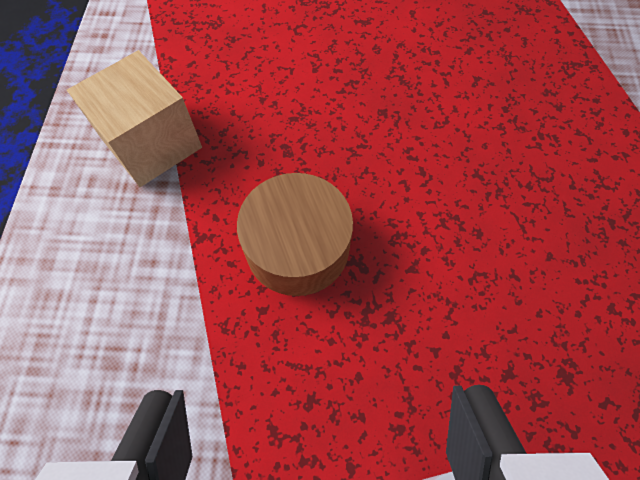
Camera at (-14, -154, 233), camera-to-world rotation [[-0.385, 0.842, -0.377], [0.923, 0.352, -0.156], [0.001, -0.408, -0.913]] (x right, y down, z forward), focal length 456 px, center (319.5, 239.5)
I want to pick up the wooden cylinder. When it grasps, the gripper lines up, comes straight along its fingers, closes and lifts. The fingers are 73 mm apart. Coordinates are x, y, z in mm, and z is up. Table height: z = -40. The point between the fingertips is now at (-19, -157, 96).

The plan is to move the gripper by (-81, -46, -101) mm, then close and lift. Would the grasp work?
No.
